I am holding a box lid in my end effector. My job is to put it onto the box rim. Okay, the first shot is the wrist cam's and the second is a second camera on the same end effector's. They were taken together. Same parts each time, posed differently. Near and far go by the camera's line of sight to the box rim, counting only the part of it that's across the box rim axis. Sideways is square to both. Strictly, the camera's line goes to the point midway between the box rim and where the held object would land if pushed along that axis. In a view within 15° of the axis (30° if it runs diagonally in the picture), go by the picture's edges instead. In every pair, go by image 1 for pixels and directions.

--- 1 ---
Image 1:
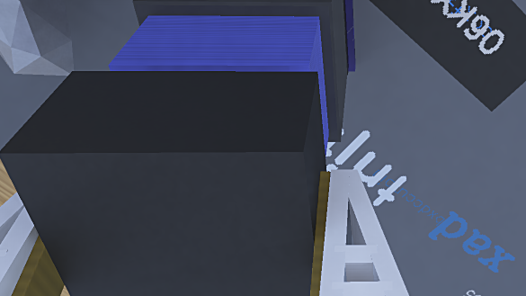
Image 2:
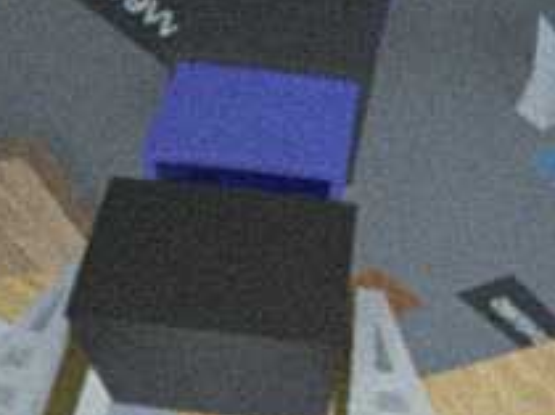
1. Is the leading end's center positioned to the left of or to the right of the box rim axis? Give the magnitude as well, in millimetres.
0.0 mm

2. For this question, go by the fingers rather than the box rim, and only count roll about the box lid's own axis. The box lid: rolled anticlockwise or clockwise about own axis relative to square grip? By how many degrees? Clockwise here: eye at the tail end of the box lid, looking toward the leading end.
0 degrees

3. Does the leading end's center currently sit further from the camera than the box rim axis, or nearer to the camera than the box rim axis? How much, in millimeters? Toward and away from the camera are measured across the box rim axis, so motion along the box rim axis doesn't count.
0.0 mm

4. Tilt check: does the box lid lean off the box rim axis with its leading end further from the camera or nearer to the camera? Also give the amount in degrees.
0 degrees

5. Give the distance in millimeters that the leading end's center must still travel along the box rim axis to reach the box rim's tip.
7.5 mm

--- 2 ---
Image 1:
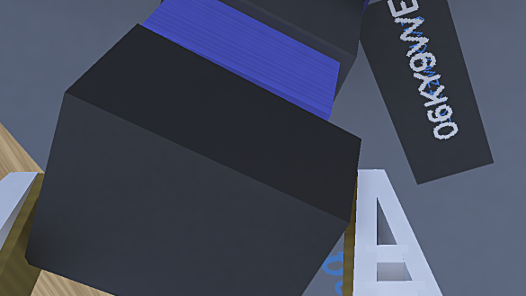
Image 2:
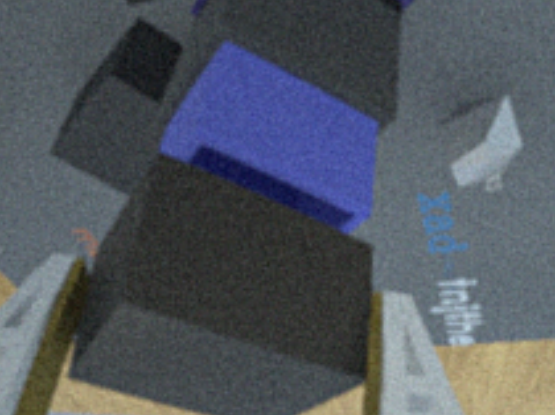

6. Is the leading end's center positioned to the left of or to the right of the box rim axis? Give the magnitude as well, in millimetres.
2.8 mm right

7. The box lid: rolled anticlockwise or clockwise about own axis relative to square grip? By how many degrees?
30 degrees clockwise

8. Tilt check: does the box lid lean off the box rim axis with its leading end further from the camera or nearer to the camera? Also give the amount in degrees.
0 degrees

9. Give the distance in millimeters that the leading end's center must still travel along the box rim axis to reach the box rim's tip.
7.6 mm
